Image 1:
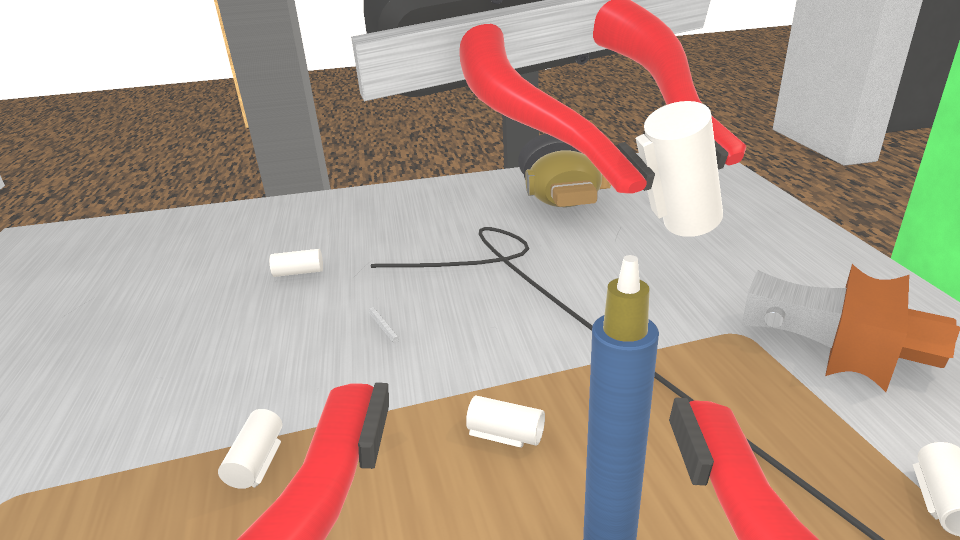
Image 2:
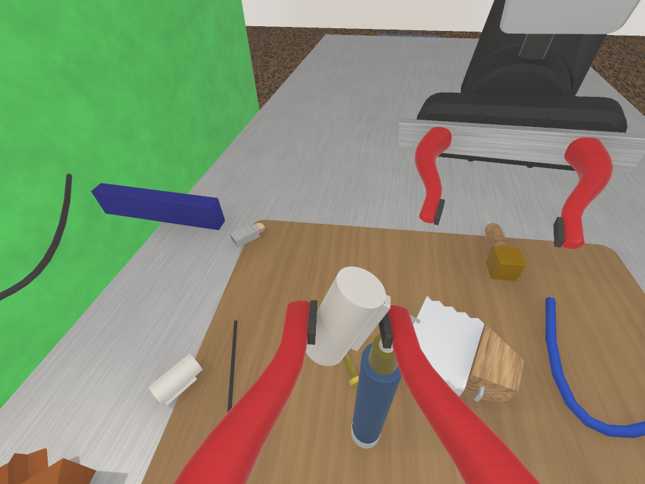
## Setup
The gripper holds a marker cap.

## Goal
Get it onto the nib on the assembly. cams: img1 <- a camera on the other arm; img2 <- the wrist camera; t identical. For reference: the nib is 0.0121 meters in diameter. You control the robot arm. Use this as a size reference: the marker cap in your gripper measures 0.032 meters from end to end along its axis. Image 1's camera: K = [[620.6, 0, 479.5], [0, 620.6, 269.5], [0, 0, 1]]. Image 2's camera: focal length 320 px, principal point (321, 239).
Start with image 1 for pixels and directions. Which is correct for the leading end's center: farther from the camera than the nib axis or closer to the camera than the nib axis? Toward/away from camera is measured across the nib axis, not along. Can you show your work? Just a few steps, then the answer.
Image 1: leading end at (693, 217), nib at (630, 258)
Image 2: leading end at (323, 345), nib at (389, 334)
Let g be the gap along the axis, d the offset away from image 1's camera, and s the offset to the right in image 1
s ≈ 14.9 mm
In image 1 it looks 12.5 mm out along the axis: 0.87 g + 0.48 d - 0.02 s = 12.5
In image 2 it looks -10.5 mm out along the axis: 0.5 g - 0.82 d + 0.29 s = -10.5
Solving: g = 3.5 mm, d = 20.2 mm
So: Farther
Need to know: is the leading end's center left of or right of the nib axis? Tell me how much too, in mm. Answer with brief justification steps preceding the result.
Leading end at (693, 217), nib at (630, 258)
Gap along the axis ≈ 3.5 mm
Pushed straight on, it lands at (691, 228)
Its miss has a component of 57.5 px right
Scale that way ≈ 3.86 px/mm
Offset = 57.5 / 3.86 = 14.9 mm
So: Right, 14.9 mm
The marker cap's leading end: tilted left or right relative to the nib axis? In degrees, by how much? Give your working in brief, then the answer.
Leading end at (693, 217)
30 mm back along its center line: (678, 128)
If it were straight, that would be at (706, 109)
The difference has a component of 27.4 px left
At about 4.23 px/mm, that's 27.4 / 4.23 = 6.5 mm
Its tail end leans asin(6.5 / 30) = 13° that way, so its leading end points right
So: Right, 13°
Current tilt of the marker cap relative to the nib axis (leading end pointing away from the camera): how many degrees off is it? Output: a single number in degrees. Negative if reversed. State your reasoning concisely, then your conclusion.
If it were straight, the marker cap would be seen about 65° from end-on
It's seen about 48° from end-on
Its tail end leans 65 - 48 = 17° closer to the camera, so its leading end points farther from the camera
So: 17
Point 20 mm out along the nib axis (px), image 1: (636, 186)
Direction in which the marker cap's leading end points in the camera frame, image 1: [0.35, 0.67, 0.65]
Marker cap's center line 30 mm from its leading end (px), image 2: (358, 291)
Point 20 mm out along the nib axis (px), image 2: (397, 303)
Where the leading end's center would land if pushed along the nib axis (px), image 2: (324, 349)
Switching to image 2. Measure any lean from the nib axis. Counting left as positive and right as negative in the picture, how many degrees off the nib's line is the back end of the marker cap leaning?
-20°
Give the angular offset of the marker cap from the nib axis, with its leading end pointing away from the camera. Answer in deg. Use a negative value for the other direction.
-9
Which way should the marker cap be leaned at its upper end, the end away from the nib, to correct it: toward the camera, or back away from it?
Toward the camera
